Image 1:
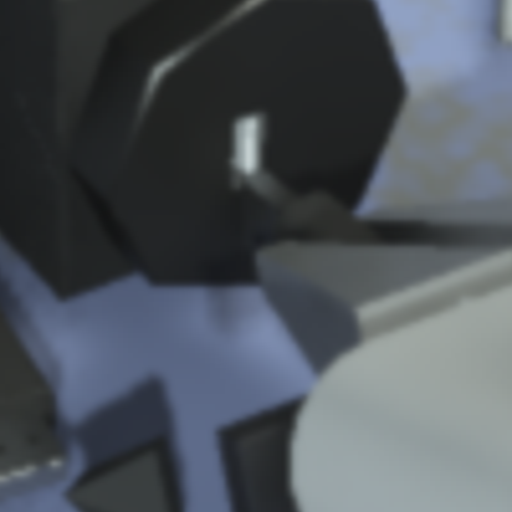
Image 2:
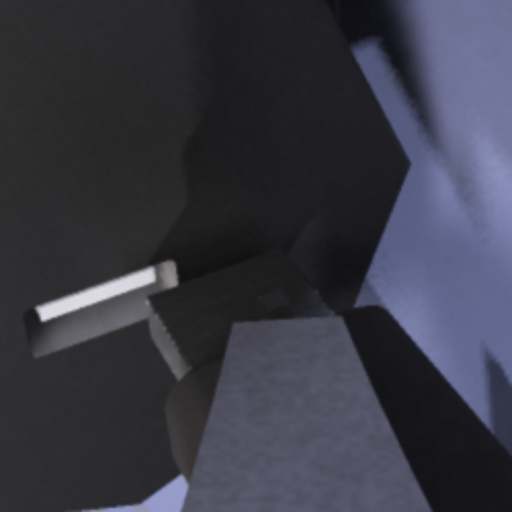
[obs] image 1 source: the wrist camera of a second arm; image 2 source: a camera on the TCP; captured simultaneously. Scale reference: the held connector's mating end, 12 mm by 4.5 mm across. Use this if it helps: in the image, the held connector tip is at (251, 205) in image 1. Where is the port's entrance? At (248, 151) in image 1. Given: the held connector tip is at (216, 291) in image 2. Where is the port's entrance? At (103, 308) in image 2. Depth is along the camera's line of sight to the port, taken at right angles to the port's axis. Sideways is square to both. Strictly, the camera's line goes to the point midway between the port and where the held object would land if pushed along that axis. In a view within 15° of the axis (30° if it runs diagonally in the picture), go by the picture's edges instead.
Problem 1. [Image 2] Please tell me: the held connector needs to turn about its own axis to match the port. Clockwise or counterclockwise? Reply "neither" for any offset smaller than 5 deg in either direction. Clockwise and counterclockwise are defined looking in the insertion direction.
neither
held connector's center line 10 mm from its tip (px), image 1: (290, 237)
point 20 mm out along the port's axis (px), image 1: (323, 218)
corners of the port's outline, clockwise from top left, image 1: (235, 121), (263, 112), (260, 179), (233, 189)
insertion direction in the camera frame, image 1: [-0.56, -0.46, 0.69]
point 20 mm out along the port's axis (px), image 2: (203, 484)
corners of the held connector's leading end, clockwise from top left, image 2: (143, 295), (282, 245), (286, 288), (150, 337)
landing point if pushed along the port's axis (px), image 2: (206, 276)
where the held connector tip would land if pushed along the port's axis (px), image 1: (244, 198)
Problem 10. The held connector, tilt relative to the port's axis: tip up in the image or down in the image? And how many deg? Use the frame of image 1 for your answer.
down, 2 deg
